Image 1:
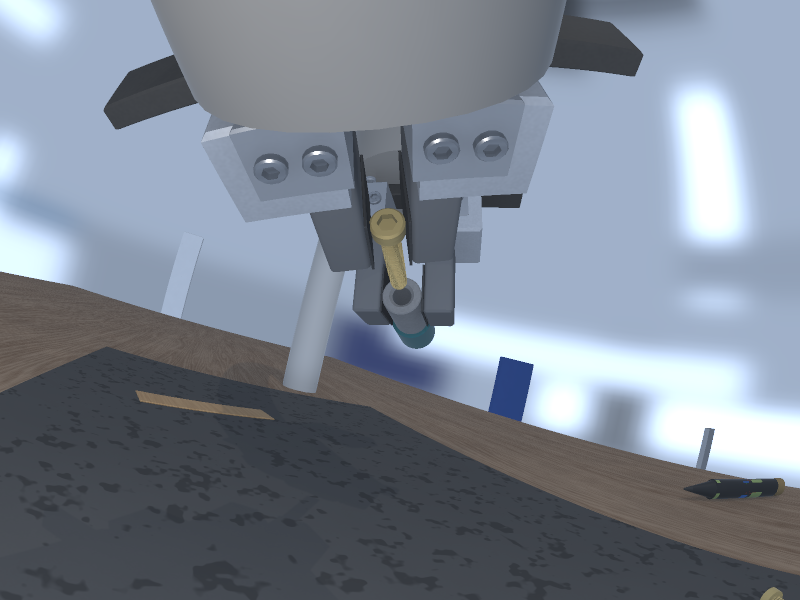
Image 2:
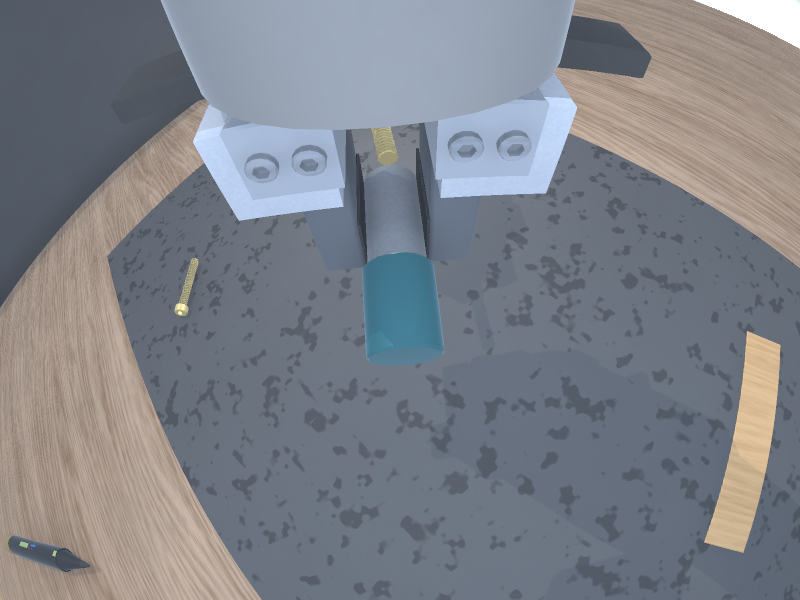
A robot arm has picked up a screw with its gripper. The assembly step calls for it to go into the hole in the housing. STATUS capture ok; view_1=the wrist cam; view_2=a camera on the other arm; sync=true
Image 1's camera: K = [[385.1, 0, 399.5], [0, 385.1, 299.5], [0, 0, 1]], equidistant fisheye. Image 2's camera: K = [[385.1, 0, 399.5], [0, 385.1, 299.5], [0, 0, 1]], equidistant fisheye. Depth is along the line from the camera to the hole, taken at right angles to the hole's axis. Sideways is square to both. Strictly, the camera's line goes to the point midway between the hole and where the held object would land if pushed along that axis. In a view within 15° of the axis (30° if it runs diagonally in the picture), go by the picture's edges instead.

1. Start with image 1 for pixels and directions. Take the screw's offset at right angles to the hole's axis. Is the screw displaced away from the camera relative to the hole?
Yes

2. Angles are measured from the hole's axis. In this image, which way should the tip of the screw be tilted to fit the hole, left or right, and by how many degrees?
Right, 4 degrees

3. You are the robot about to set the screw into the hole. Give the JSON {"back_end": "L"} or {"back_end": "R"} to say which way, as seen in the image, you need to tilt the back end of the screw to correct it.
{"back_end": "L"}

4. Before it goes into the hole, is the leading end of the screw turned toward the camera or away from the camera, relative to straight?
away

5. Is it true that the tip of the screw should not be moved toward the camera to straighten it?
No

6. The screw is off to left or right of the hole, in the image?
Right

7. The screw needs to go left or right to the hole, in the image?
Left

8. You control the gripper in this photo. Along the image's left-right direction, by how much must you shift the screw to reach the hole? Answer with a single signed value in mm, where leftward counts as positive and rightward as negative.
+1.0 mm
